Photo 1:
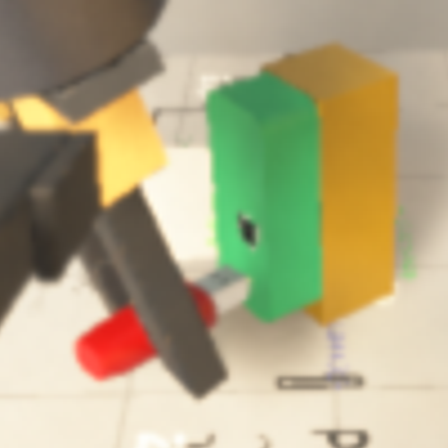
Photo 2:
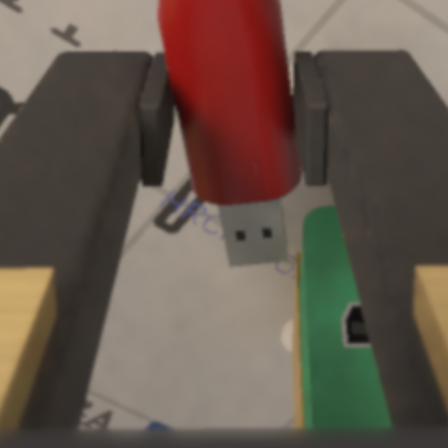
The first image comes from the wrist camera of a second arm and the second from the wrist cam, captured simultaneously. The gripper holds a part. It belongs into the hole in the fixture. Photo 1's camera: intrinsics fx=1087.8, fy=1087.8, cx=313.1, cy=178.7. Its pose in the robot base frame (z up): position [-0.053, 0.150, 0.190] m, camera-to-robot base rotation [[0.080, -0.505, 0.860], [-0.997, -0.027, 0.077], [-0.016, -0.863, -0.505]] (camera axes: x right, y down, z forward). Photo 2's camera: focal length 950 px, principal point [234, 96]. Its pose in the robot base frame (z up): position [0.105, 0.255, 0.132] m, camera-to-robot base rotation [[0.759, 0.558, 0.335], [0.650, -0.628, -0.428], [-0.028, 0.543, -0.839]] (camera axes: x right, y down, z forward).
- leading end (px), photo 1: [238, 282]
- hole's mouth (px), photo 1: [247, 231]
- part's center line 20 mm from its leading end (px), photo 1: [173, 316]
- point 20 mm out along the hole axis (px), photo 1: [181, 257]
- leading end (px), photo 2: [258, 247]
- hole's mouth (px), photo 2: [374, 324]
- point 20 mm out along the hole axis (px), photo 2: [385, 218]
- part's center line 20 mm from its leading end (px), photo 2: [239, 130]
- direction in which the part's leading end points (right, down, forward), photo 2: [0.14, 0.82, 0.55]
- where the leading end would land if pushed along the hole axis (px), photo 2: [257, 318]
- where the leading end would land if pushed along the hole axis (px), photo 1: [284, 262]

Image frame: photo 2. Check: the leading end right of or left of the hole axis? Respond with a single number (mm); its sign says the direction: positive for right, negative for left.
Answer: -16.9

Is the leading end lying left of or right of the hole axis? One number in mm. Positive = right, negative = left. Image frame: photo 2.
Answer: -16.9

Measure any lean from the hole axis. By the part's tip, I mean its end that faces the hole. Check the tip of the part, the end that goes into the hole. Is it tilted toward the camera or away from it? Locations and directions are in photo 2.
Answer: Away from it

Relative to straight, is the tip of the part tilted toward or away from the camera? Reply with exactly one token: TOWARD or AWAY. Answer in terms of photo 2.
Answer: AWAY

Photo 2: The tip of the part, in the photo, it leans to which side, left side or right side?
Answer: right

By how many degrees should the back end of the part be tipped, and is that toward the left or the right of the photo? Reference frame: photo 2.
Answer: 7°, toward the right.

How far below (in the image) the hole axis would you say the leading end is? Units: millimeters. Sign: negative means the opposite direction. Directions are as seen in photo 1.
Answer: 11.2

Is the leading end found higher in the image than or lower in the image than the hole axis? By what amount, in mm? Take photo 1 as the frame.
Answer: 11.2 mm lower
